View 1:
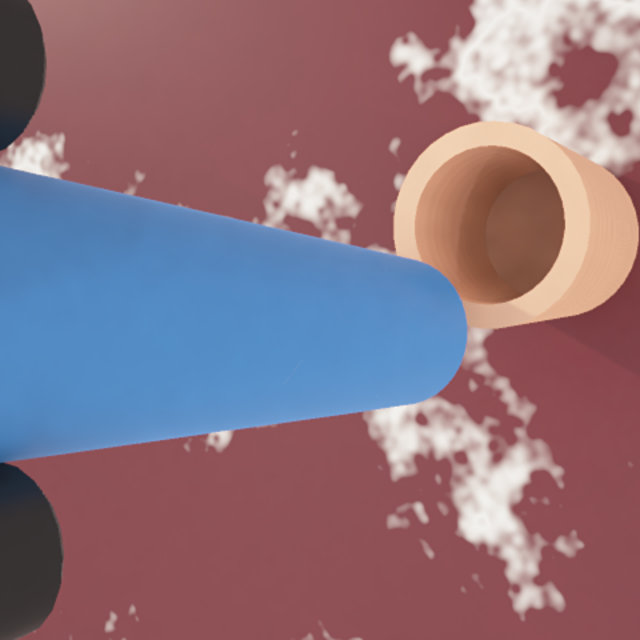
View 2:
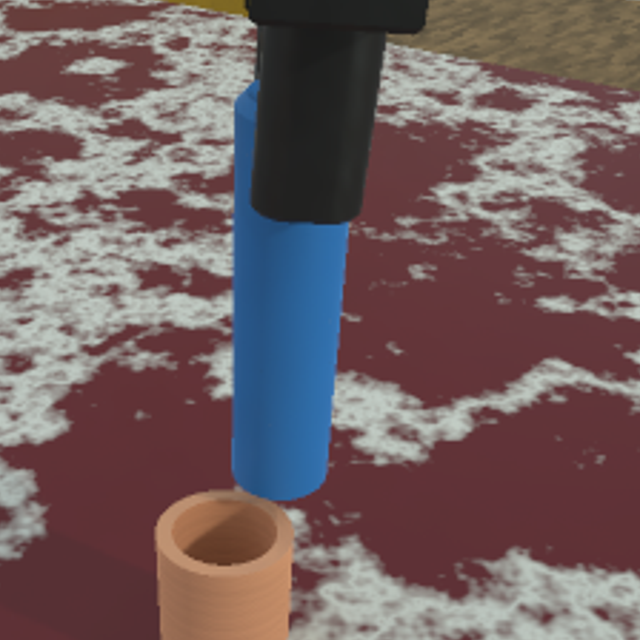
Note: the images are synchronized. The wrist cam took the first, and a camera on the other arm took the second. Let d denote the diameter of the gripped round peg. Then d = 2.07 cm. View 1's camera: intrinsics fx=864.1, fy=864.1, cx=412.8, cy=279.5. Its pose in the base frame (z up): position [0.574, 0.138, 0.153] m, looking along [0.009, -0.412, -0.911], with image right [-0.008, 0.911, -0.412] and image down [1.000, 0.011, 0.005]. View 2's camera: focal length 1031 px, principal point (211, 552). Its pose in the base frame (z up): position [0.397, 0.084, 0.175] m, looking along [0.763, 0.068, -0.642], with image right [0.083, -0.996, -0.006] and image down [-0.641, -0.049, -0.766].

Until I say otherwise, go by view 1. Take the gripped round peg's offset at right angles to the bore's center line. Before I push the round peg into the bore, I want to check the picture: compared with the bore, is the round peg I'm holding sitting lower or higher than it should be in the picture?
lower
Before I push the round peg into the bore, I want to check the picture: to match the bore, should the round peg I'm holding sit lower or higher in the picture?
higher
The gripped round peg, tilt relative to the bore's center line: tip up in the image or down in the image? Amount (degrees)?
down, 4°
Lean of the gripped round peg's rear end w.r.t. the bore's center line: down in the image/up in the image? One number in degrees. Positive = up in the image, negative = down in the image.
4
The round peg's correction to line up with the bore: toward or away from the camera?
Toward
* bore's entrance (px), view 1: (487, 225)
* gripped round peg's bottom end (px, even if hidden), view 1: (404, 331)
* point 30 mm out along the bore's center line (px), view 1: (395, 210)
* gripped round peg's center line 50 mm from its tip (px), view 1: (169, 321)
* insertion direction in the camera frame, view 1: [0.41, 0.00, 0.91]
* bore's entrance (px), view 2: (224, 531)
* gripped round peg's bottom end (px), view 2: (278, 476)
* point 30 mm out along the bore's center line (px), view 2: (225, 411)
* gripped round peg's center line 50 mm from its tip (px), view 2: (288, 271)
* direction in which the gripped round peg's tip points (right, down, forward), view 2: [0.01, 0.71, 0.70]
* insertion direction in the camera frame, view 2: [0.01, 0.77, 0.64]
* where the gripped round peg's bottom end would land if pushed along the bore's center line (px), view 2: (278, 490)
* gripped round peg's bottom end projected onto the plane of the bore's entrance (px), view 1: (416, 330)
